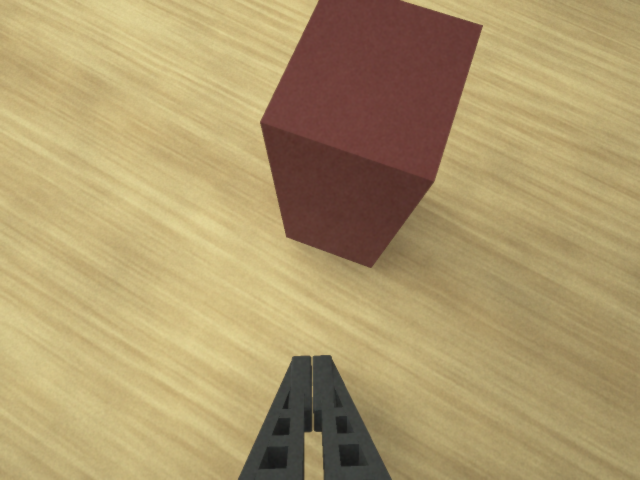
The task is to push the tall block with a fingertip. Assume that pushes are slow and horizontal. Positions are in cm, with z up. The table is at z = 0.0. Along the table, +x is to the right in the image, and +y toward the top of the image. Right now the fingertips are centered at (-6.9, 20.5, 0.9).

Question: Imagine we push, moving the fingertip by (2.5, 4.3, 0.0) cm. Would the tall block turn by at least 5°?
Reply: Yes

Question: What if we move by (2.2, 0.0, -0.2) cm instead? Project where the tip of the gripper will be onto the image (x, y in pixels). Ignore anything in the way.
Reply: (381, 364)
